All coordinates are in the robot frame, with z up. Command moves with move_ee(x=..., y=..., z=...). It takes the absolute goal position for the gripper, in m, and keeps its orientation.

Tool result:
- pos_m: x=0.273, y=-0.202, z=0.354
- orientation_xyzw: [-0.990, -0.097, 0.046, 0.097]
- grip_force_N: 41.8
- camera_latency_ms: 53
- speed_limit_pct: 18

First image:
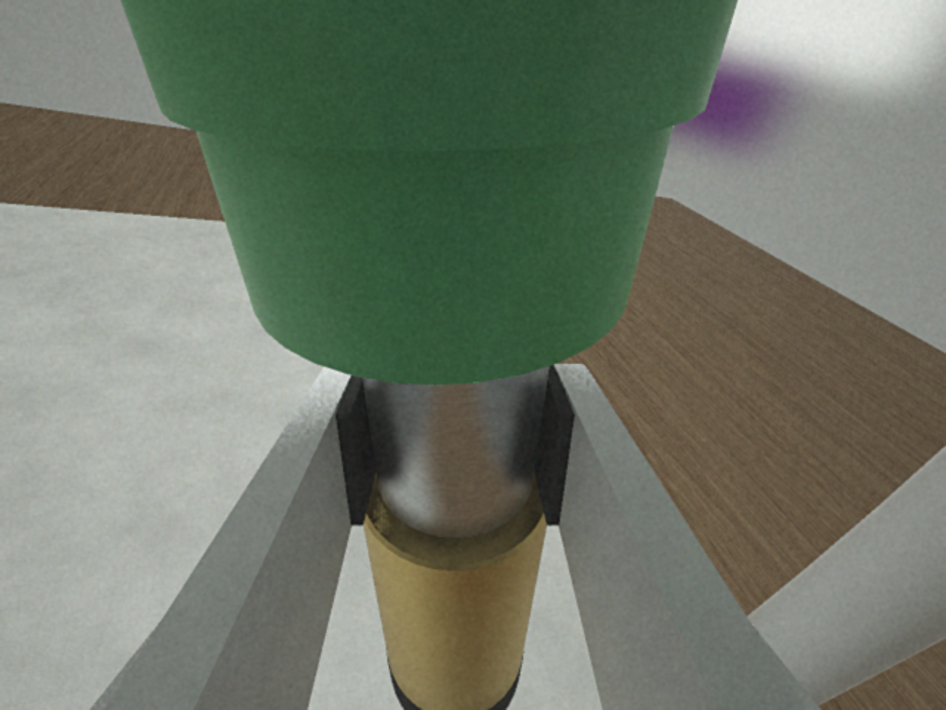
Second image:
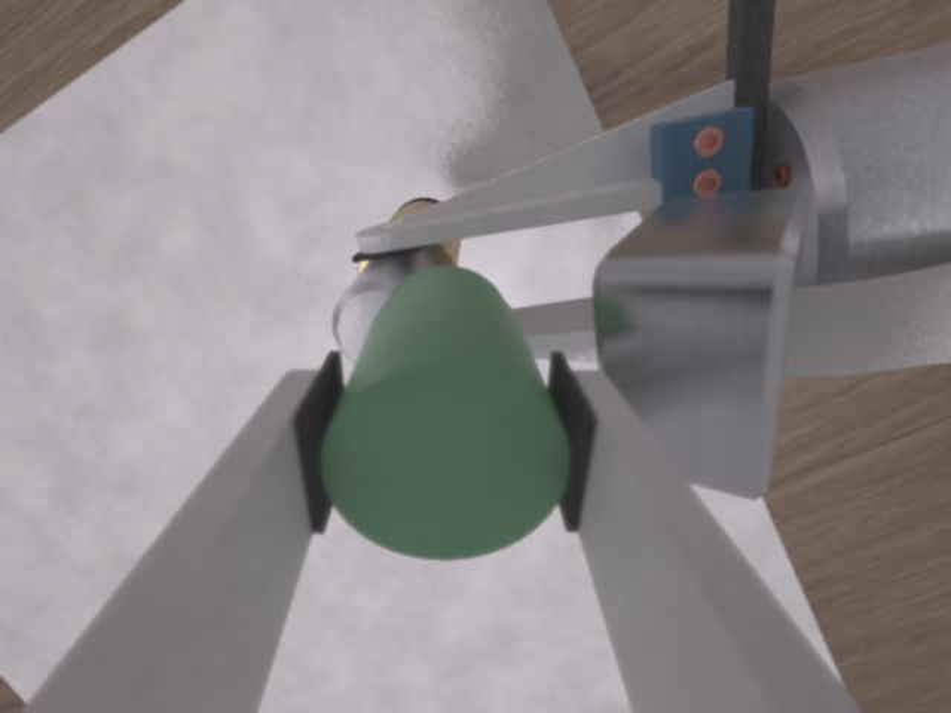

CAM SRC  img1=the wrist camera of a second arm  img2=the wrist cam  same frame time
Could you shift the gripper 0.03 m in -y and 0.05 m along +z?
move_ee(x=0.273, y=-0.232, z=0.404)
